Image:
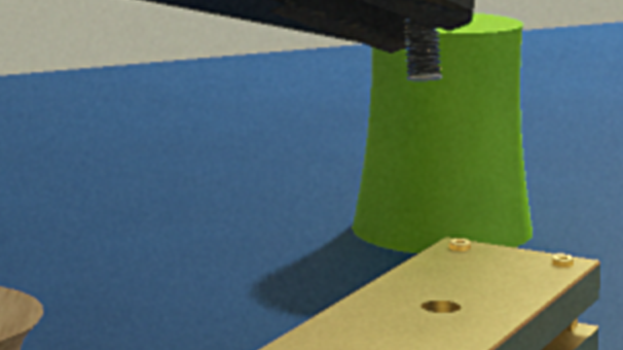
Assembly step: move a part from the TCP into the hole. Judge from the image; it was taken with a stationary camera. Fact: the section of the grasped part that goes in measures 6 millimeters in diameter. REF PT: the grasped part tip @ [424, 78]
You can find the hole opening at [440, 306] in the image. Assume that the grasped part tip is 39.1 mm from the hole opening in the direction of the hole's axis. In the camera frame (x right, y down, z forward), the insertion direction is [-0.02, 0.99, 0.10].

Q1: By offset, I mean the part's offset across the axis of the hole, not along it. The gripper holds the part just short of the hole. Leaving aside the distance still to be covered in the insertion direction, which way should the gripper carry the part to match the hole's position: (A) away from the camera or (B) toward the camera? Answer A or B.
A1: A
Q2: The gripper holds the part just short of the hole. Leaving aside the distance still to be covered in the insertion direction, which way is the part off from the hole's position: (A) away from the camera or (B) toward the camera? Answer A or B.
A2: B
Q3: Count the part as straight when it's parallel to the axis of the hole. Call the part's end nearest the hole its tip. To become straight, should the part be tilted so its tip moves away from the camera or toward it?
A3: It should be tilted so its tip moves away from the camera.
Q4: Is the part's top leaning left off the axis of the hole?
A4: yes
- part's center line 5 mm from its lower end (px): [422, 48]
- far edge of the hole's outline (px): [440, 300]
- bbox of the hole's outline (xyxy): [420, 300, 461, 313]
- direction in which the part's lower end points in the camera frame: [0.04, 0.98, -0.20]
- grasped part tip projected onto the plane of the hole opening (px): [419, 311]
